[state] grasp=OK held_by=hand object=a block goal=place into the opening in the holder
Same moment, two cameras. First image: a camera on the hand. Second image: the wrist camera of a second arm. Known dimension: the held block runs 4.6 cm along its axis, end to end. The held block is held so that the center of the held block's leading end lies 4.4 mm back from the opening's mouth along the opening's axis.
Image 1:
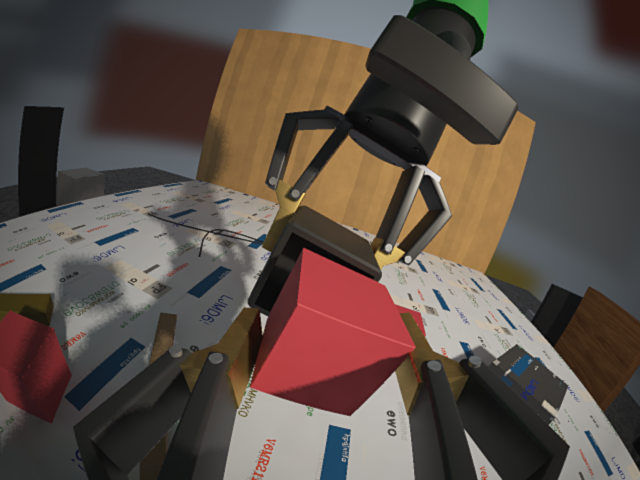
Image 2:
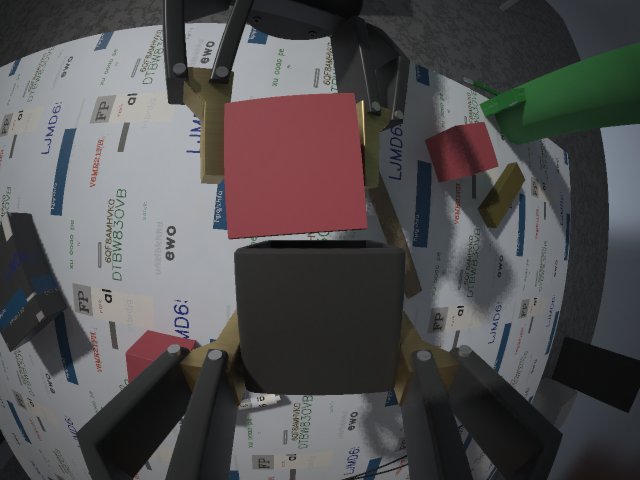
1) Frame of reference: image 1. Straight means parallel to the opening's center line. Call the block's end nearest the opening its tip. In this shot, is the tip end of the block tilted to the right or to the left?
It's tilted to the left.
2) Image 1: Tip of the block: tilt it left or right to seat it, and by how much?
Right by 3.9°
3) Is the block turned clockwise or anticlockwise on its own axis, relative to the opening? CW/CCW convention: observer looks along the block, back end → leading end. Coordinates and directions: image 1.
anticlockwise
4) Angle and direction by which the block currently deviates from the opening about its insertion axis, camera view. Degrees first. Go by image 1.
2.1° counterclockwise
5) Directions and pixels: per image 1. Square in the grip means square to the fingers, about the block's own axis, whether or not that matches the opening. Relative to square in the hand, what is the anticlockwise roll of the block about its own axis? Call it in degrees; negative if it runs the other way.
-26.1
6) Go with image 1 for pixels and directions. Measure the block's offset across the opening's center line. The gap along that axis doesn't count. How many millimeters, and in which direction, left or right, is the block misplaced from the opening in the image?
6.8 mm, right
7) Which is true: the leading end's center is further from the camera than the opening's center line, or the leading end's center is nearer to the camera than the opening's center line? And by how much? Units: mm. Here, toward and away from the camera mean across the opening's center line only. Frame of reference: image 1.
3.4 mm further
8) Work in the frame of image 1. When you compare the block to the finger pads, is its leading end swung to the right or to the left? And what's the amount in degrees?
3.6 degrees left
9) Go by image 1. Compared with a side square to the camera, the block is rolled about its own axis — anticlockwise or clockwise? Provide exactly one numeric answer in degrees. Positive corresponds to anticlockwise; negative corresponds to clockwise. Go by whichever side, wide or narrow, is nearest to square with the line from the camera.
-30.6
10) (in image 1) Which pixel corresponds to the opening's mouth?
(311, 291)
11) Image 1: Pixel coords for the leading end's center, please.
(324, 303)
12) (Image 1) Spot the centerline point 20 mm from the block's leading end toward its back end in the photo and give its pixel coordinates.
(326, 328)
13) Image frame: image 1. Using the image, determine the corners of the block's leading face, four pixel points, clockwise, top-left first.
(303, 247), (385, 285), (341, 347), (266, 318)
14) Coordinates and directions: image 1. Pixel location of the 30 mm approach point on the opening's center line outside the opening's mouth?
(306, 327)
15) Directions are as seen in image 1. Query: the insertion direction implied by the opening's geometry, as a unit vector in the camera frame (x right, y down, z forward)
[0.05, -0.29, 0.95]
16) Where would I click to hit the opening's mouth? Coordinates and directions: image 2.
(318, 243)
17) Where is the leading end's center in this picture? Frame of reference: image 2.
(299, 232)
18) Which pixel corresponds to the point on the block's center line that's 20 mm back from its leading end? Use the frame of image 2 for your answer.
(295, 181)
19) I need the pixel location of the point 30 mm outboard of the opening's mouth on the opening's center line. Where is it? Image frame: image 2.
(318, 166)
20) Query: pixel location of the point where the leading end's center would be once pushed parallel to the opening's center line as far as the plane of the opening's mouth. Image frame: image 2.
(299, 243)
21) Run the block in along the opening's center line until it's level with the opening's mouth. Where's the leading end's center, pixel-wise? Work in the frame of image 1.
(324, 299)
